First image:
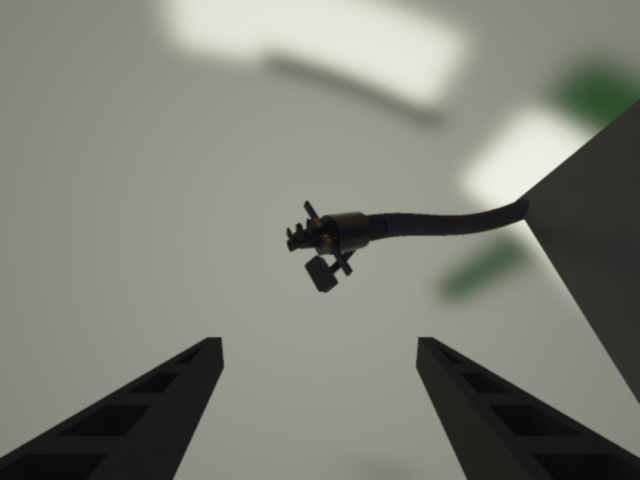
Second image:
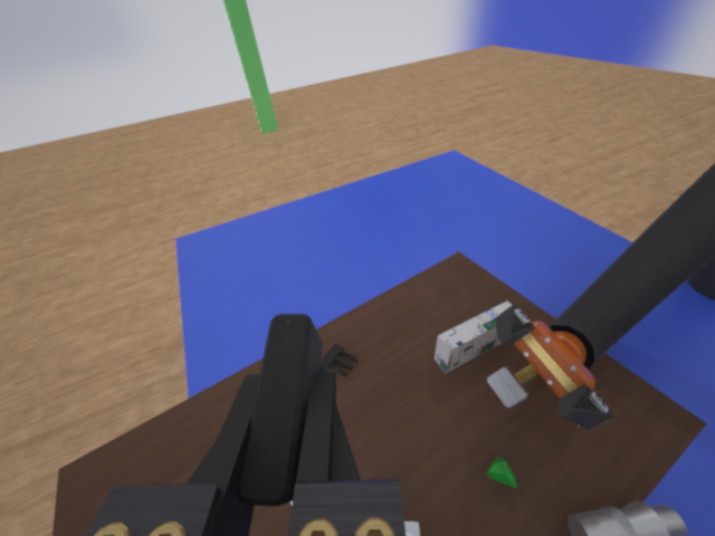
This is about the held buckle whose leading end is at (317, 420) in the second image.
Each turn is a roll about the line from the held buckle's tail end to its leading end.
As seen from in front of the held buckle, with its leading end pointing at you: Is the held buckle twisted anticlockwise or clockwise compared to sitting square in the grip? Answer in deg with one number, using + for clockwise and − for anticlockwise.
-3
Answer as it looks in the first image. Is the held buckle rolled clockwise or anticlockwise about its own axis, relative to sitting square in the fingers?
anticlockwise
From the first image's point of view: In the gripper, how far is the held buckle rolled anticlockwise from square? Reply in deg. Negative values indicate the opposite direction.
3
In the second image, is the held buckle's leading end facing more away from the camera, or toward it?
away
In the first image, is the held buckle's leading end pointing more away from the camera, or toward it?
toward
